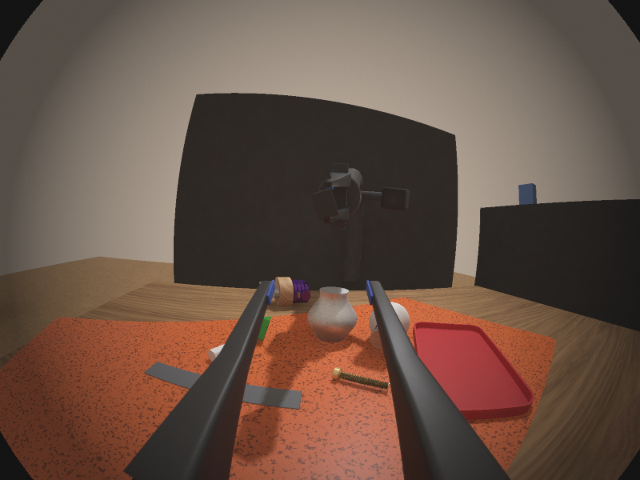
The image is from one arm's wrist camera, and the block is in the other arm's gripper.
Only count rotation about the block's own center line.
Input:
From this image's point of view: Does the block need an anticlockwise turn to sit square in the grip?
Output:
No
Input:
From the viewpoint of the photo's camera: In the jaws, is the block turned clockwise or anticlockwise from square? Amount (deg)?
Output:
Anticlockwise, 19.9°
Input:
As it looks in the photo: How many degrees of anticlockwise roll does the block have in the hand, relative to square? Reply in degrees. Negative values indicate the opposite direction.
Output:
19.9
